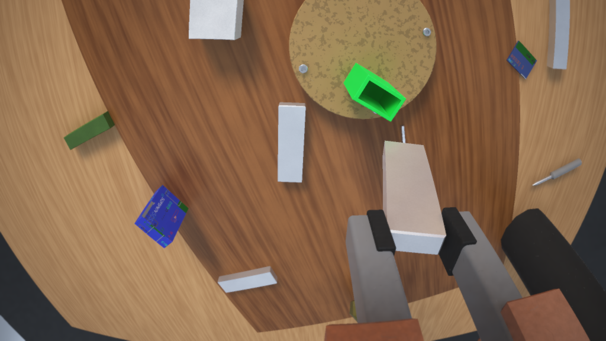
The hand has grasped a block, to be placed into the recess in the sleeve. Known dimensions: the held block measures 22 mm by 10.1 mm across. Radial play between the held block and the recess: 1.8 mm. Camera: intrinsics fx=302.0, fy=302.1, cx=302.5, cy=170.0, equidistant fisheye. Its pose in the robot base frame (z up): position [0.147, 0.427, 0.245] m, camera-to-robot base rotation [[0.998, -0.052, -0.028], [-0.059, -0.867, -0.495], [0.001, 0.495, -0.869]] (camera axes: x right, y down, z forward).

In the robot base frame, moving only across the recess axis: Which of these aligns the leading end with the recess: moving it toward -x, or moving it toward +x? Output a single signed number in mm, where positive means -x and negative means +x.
5
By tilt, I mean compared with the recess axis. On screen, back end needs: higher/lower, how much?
Higher, 2.1°
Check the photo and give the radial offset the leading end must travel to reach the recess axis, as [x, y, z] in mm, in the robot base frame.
[-5.0, 18.5, 0.0]
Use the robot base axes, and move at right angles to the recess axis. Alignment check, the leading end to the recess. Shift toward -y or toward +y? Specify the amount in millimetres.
+y, 19 mm
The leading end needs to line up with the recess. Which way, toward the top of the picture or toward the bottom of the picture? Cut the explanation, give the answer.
up
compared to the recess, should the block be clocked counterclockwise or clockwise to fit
clockwise
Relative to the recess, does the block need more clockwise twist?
Yes.
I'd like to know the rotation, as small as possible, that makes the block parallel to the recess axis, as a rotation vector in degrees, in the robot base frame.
[-1, 13, 0]
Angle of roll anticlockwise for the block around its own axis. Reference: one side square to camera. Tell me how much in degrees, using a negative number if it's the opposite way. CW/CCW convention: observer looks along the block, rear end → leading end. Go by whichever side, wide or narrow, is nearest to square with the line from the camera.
-16.9
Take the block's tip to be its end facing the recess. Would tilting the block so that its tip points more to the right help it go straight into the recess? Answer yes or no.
no
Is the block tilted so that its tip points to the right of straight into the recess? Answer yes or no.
yes
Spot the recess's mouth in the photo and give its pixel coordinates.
x=380, y=99
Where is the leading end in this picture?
x=402, y=150
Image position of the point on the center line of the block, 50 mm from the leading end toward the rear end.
x=410, y=205
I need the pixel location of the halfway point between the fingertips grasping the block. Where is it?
x=409, y=226
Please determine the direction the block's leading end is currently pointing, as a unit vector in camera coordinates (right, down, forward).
[0.22, -0.52, 0.83]
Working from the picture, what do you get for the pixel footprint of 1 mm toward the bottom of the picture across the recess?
1.5
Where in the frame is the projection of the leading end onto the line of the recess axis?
x=396, y=119
